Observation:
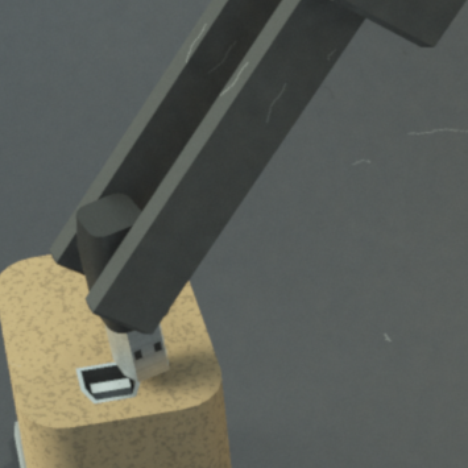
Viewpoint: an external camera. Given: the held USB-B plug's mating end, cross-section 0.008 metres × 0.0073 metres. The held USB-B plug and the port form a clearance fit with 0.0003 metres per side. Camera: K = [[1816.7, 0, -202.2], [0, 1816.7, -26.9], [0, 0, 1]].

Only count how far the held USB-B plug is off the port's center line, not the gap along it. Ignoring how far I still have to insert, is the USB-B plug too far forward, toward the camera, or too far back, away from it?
It's too far back.
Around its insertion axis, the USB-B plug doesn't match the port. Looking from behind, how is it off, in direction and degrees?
Counter-clockwise by 14°
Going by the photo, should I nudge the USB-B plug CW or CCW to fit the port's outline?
Nudge it 14° CW.
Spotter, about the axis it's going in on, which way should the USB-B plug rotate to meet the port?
Clockwise
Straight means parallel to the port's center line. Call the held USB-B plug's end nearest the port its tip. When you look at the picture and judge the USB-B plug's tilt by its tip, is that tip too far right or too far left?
The tip is too far right.
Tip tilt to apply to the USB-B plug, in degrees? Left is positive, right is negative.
+5°
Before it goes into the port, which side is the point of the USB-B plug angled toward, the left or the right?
It's angled toward the right.
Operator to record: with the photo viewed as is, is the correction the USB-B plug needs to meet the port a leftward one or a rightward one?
Leftward
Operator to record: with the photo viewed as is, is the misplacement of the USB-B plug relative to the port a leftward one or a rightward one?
Rightward
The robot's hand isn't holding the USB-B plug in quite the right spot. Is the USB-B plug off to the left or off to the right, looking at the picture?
It's off to the right.
